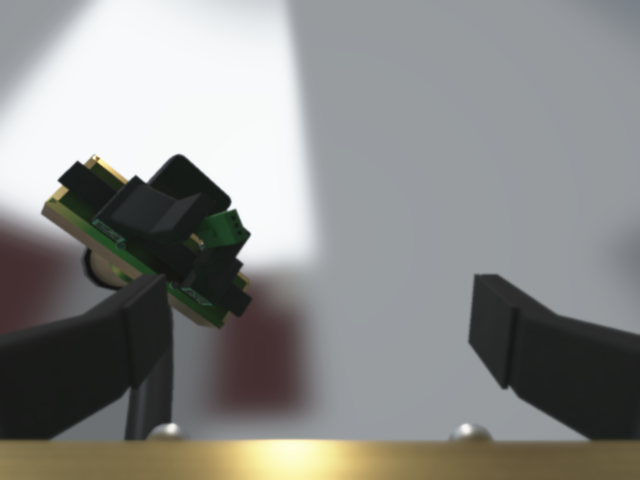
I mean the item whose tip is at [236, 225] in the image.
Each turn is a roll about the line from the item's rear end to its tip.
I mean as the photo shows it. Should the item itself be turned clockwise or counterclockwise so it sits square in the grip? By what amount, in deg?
28° counterclockwise
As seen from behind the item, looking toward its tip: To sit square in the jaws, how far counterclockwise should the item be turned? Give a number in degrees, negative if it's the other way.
-28
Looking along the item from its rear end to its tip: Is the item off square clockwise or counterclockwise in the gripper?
Counterclockwise
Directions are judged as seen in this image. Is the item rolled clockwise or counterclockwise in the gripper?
Clockwise
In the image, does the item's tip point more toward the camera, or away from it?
Toward
